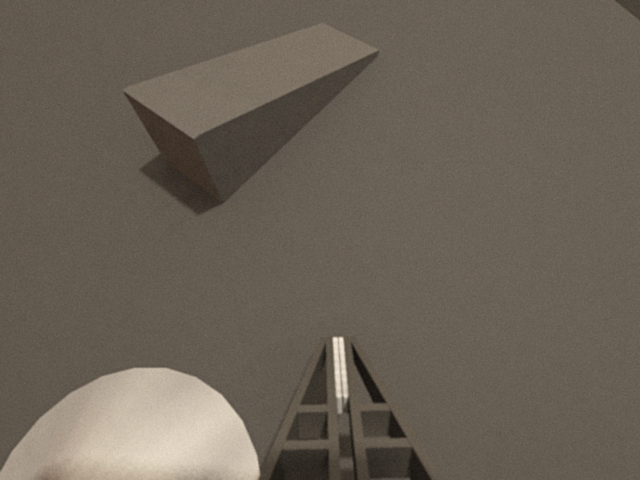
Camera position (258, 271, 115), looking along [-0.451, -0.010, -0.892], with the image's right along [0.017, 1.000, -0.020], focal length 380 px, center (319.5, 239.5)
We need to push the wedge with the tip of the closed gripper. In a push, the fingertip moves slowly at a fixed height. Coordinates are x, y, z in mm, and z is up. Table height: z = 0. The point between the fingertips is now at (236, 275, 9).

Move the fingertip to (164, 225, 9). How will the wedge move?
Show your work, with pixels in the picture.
The push goes from (338, 344) to (193, 143).
In the picture, it goes mostly up.
The center of mass is at (252, 102). Projected to the push's height, it's at (253, 107).
The push's line passes left of the center of mass.
Pushing up, left of the center of mass, turns it clockwise.
Answer: It slides, and turns clockwise by about 20° (seen from above).

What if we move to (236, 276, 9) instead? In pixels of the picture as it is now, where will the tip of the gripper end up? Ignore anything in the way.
(342, 344)

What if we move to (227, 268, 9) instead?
(313, 311)
